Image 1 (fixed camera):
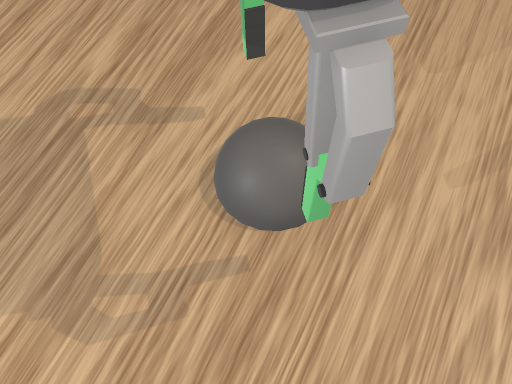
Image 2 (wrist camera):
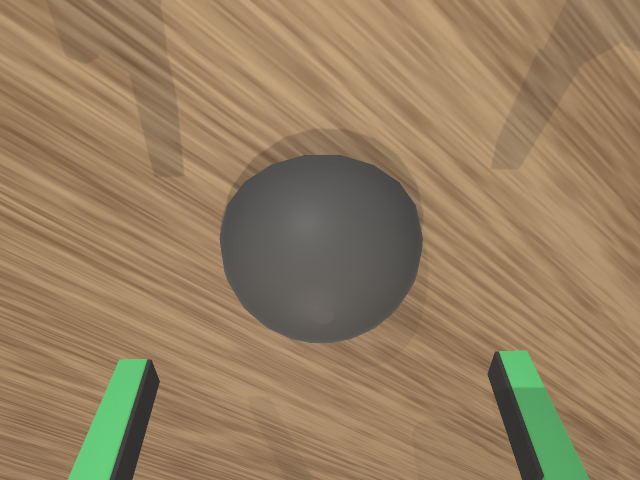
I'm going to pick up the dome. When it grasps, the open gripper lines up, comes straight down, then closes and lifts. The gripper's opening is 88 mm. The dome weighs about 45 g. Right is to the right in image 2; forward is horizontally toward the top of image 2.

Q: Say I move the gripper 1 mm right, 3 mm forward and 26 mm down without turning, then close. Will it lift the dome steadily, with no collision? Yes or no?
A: No

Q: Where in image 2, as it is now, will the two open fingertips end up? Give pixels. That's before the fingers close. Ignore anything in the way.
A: (176, 291) and (470, 284)

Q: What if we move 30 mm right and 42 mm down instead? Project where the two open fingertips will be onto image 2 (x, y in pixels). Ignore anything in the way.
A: (277, 262) and (544, 256)

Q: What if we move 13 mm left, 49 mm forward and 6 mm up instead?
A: (27, 240) and (488, 230)
